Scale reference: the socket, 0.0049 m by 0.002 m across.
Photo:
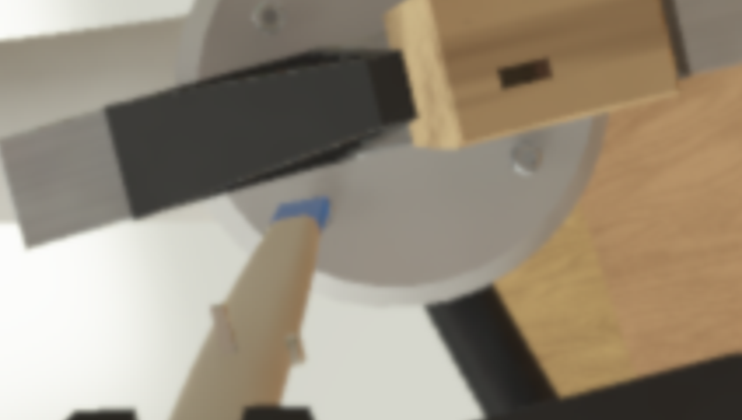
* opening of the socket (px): (525, 73)
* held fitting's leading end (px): (304, 206)
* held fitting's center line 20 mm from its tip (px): (268, 297)
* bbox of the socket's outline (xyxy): [496, 57, 553, 90]
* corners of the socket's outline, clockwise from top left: (496, 69), (548, 57), (553, 77), (501, 90)
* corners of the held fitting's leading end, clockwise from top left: (279, 203), (326, 195), (330, 210), (282, 218)

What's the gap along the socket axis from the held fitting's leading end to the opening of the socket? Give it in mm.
Hard to tell when looking along the axis: roughly 0 to 12 mm. A look from the side would settle it.
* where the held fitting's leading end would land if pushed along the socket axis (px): (302, 205)

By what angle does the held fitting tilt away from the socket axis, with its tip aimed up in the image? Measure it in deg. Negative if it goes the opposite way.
17

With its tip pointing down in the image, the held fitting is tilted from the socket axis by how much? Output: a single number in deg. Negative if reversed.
-17

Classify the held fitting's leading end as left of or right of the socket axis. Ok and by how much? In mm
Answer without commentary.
20 mm left

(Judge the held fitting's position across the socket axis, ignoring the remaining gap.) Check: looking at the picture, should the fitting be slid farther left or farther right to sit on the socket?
Farther right

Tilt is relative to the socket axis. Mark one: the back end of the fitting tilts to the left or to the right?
left

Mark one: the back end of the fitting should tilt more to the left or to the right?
right

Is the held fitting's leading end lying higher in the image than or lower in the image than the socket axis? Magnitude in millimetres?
11 mm lower

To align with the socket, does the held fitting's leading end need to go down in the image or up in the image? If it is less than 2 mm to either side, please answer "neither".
up
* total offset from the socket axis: 23 mm
